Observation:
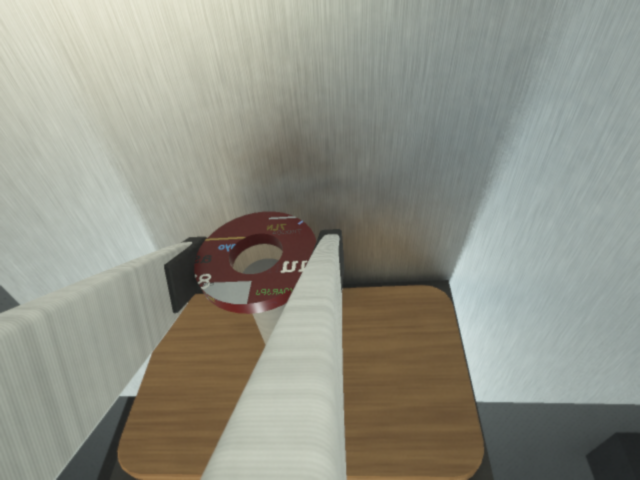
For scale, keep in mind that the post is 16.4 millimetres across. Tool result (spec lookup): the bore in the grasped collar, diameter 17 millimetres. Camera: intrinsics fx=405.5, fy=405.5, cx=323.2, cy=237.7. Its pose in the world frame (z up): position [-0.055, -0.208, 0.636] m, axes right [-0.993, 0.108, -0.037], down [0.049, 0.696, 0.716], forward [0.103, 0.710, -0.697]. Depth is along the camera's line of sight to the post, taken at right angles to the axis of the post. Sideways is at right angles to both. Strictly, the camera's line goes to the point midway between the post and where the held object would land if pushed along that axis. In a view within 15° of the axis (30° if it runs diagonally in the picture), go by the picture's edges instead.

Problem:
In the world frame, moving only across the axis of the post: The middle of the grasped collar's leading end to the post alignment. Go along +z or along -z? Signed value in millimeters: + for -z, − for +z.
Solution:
0.0
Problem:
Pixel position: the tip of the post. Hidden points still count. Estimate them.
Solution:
(264, 276)
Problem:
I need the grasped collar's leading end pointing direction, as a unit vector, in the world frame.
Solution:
[0.00, 1.00, 0.00]
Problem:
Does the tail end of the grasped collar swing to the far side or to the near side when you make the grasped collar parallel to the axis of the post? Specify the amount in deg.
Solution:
0°
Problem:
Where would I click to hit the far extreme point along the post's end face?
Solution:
(258, 260)
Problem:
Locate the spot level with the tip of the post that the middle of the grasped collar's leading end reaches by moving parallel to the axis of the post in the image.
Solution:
(264, 276)
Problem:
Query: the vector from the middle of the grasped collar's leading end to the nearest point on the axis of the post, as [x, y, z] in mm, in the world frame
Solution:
[-0.1, 0.0, 0.0]
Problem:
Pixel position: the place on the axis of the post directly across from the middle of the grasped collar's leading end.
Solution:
(259, 263)
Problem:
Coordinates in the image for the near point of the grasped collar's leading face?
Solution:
(275, 309)
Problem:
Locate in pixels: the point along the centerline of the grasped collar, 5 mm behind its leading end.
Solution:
(255, 252)
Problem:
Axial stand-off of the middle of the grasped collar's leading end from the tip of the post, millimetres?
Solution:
6.9 mm
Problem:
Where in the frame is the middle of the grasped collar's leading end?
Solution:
(259, 263)
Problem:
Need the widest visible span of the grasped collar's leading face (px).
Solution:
122 px
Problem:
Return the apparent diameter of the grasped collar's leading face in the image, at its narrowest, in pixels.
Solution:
88 px
